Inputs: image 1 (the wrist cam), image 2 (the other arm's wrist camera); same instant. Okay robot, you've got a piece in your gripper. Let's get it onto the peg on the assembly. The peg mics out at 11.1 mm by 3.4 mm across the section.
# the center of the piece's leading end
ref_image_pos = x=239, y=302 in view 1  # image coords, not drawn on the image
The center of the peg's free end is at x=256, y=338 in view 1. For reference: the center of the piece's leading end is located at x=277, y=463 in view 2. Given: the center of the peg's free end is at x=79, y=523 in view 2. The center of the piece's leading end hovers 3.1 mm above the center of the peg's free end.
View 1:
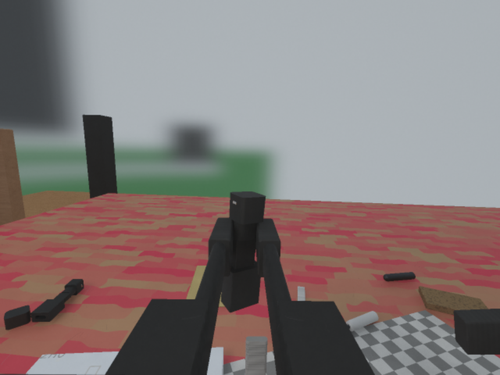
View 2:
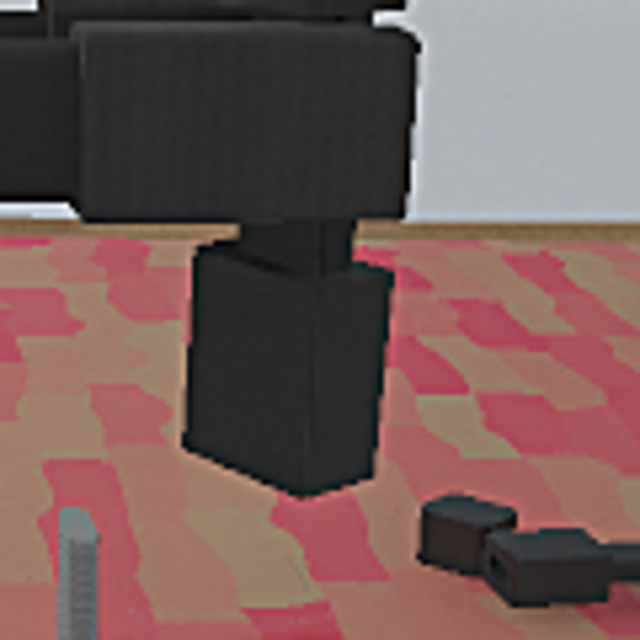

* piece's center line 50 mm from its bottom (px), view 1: x=245, y=223
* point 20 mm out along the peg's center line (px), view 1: x=257, y=303
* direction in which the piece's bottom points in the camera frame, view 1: [-0.07, 0.98, 0.16]
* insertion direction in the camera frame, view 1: [-0.02, 0.98, 0.17]
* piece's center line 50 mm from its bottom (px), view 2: x=311, y=25
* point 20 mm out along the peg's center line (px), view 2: x=82, y=347
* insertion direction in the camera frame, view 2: [-0.03, 0.93, 0.36]
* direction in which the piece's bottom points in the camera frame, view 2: [-0.05, 0.91, 0.41]
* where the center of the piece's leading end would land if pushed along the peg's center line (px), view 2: x=275, y=489
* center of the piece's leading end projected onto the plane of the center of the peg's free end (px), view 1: x=239, y=306
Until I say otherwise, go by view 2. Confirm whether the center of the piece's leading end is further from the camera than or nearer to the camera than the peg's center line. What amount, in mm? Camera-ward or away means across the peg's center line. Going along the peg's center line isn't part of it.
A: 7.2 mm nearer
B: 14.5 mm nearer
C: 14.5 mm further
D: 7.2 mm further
C
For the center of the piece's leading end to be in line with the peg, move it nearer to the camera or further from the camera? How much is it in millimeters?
nearer, 14.5 mm
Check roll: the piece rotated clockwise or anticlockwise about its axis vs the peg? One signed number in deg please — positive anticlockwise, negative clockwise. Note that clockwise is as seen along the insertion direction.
+32
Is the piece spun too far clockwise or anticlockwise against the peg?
anticlockwise
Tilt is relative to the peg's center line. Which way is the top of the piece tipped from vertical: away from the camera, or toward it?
toward
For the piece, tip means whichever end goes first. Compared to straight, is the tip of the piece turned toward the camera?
No
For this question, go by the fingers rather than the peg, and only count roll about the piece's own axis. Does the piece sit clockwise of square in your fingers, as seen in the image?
No
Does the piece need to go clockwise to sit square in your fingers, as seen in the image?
Yes
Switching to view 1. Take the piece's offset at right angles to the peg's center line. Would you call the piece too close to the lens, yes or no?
No
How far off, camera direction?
24.4 mm too far from the camera.
